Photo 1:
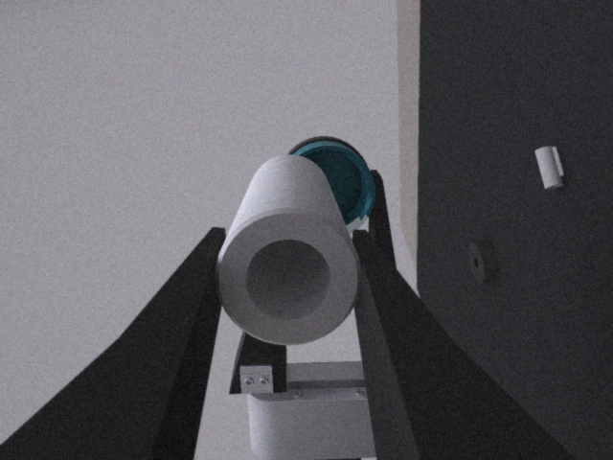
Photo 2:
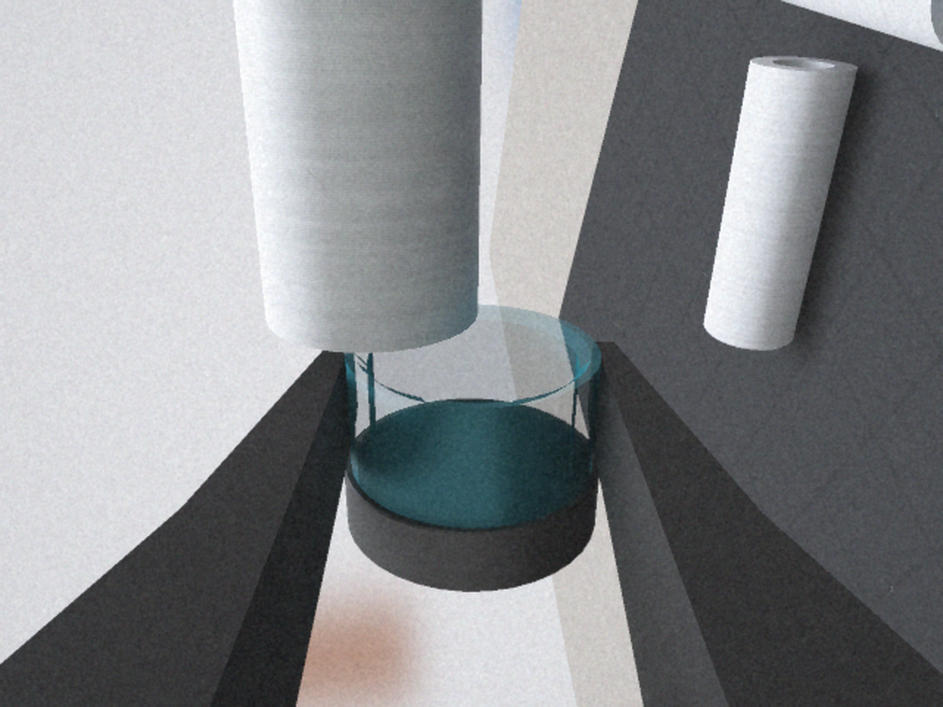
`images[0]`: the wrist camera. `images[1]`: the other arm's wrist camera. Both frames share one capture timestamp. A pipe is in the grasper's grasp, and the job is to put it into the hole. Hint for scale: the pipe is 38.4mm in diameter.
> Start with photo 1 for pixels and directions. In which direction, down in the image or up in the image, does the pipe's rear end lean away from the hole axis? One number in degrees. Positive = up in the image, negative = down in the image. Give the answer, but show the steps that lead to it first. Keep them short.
Tip at (289, 195)
50 mm back along its center line: (289, 220)
If it were straight, that would be at (289, 220)
The difference has a component of 0.0 px up in the image
At about 2.55 px/mm, that's 0.0 / 2.55 = 0.0 mm
Its rear end leans asin(0.0 / 50) = 0° that way
=> 0
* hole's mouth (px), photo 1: (327, 194)
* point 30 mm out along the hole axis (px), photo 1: (332, 207)
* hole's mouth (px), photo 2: (473, 348)
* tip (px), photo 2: (373, 310)
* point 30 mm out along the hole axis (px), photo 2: (475, 187)
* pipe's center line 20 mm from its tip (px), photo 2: (368, 202)
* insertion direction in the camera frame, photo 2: [-0.01, 0.91, 0.41]
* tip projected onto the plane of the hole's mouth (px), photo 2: (375, 344)
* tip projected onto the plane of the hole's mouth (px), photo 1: (289, 192)
